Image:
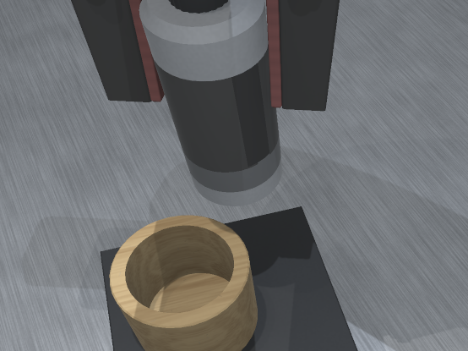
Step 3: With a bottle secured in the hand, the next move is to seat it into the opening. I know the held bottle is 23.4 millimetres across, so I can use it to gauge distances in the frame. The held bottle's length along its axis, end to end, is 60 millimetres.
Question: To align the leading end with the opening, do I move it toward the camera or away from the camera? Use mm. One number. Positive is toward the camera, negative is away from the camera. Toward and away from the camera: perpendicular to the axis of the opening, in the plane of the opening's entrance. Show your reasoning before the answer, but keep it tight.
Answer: Leading end at (238, 176), opening at (180, 267)
Gap along the axis ≈ 10.0 mm
Pushed straight in, it lands at (242, 202)
Its miss has a component of 50.1 px away from the camera
Scale that way ≈ 2.89 px/mm
Offset = 50.1 / 2.89 = 17.3 mm
Final answer: 17.3

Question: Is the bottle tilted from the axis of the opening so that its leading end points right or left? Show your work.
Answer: Leading end at (238, 176)
30 mm back along its center line: (217, 79)
If it were straight, that would be at (222, 75)
The difference has a component of 5.4 px left
At about 4.66 px/mm, that's 5.4 / 4.66 = 1.2 mm
Its back end leans asin(1.2 / 30) = 2° that way, so its leading end points right
Final answer: Right

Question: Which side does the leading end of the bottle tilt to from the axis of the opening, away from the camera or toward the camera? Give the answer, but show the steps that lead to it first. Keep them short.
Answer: If it were straight, the bottle would be seen about 45° from end-on
It's seen about 43° from end-on
Its back end leans 45 - 43 = 2° toward the camera, so its leading end points away from the camera
Final answer: Away

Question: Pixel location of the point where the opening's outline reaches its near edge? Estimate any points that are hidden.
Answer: (188, 311)

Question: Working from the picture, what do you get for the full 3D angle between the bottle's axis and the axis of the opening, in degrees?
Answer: 3 deg
